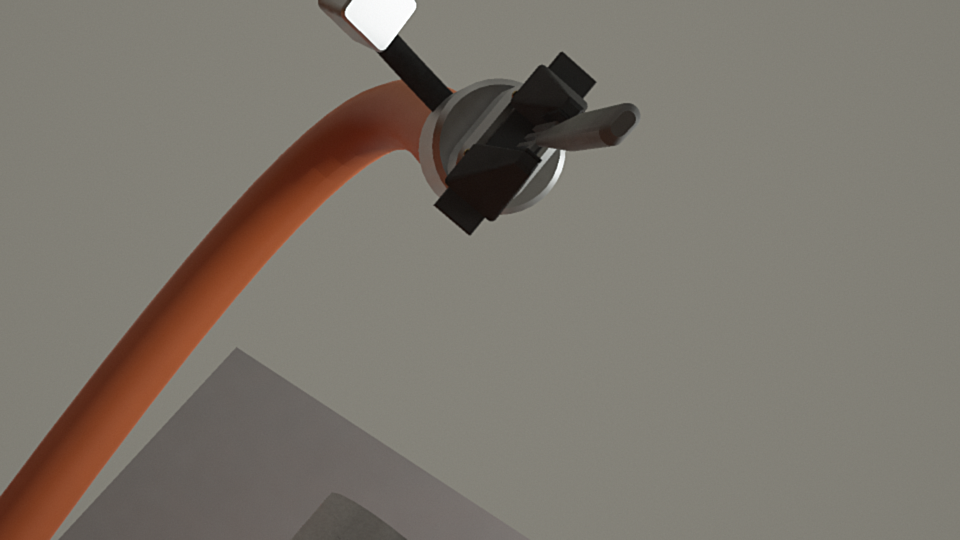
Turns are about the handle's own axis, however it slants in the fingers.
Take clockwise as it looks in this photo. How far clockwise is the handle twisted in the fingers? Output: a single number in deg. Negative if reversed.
4.1
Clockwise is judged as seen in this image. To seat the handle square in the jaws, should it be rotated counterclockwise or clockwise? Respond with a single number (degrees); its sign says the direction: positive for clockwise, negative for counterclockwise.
-4.1
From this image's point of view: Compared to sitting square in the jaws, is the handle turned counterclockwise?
no
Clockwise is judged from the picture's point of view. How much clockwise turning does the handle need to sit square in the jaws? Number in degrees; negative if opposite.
-4.1
